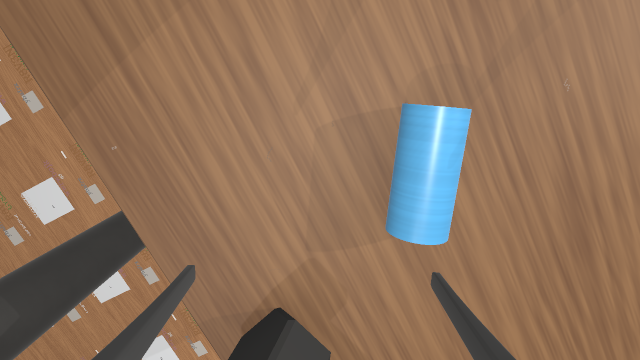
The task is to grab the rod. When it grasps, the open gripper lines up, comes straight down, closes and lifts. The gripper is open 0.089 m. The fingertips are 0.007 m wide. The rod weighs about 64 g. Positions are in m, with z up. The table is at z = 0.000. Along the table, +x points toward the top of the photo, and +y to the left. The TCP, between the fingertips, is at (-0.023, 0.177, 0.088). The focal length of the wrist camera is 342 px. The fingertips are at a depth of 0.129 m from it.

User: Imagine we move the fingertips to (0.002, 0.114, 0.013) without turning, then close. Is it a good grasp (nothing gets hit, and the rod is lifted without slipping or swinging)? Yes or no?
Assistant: Yes
